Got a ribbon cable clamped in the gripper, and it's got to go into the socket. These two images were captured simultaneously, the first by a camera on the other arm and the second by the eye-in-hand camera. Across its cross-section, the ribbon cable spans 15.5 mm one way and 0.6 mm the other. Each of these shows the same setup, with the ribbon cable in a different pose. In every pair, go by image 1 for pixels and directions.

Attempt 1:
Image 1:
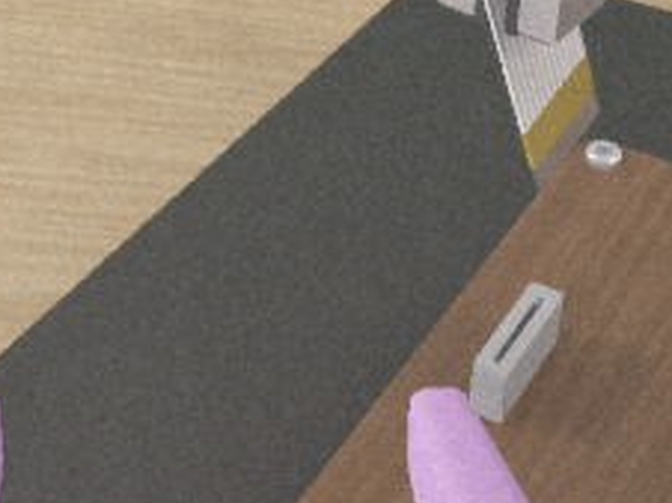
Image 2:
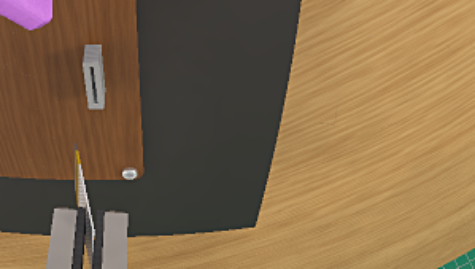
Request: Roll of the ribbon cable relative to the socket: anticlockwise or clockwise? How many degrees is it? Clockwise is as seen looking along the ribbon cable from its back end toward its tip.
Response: clockwise, 6.7 degrees

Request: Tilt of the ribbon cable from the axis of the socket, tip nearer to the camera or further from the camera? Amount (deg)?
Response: further, 9.9 degrees

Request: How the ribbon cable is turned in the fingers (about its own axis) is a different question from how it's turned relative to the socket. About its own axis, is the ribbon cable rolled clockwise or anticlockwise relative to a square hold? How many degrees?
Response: anticlockwise, 1.5 degrees
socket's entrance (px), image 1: (519, 327)
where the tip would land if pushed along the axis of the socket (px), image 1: (541, 332)

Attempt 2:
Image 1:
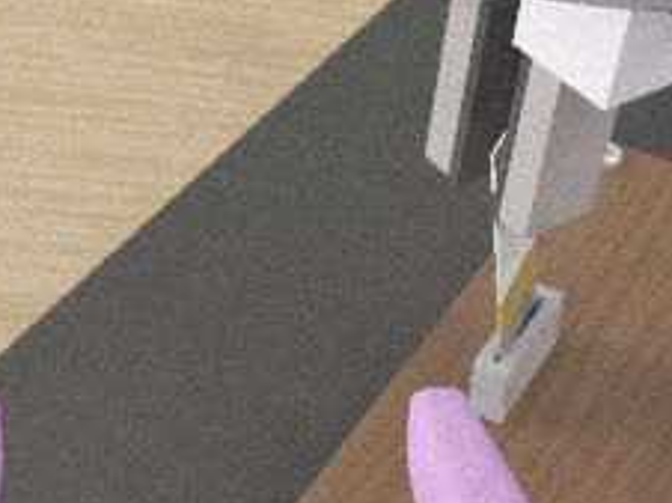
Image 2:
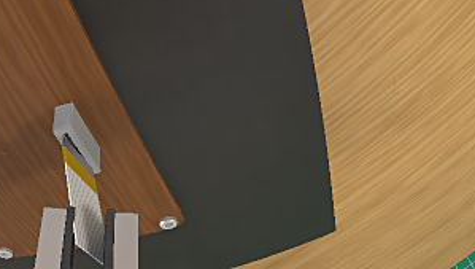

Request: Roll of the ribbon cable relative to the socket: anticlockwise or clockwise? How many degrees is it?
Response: anticlockwise, 6.6 degrees

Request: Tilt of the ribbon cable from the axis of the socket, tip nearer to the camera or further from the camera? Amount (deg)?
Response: nearer, 2.1 degrees

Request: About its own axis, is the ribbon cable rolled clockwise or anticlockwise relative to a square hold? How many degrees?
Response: anticlockwise, 30.9 degrees
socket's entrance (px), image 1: (519, 327)
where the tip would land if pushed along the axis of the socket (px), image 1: (519, 327)

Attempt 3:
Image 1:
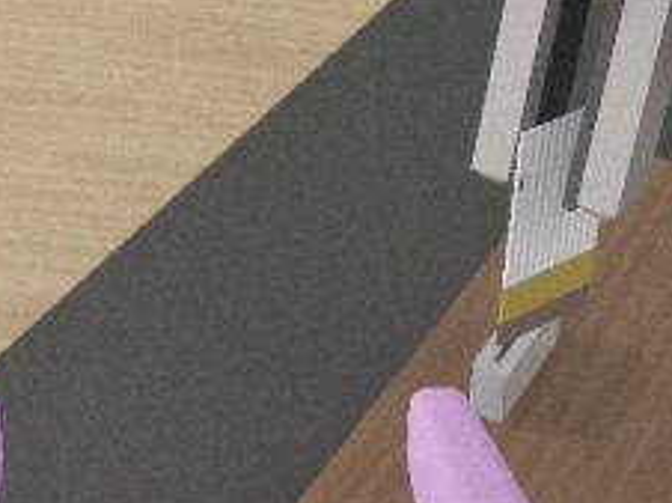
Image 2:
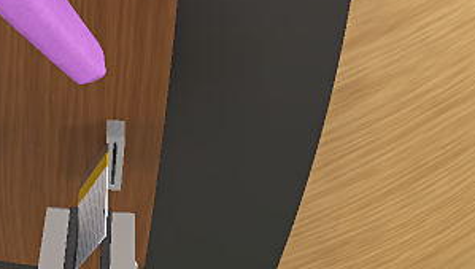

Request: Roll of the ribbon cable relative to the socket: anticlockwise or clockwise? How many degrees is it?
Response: clockwise, 25.0 degrees

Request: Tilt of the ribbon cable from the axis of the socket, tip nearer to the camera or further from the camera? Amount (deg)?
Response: nearer, 0.1 degrees

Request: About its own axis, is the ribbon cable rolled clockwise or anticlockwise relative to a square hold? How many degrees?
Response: clockwise, 25.0 degrees
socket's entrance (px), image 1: (519, 327)
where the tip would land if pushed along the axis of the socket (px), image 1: (534, 372)

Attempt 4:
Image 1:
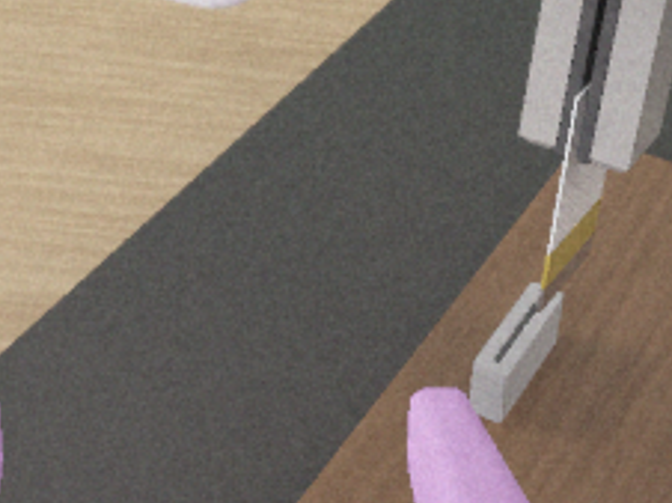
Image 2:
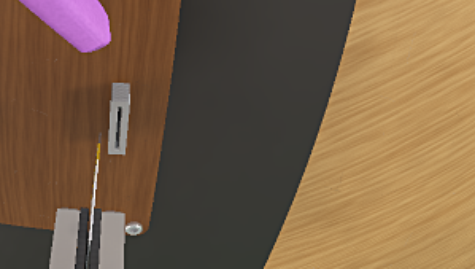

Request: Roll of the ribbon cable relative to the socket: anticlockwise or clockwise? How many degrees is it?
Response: clockwise, 3.1 degrees

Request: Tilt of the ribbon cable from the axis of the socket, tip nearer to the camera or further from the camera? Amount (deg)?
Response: nearer, 1.1 degrees

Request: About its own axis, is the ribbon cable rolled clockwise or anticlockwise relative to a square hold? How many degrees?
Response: clockwise, 3.0 degrees
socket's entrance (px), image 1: (519, 327)
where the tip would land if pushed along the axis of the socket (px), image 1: (554, 341)
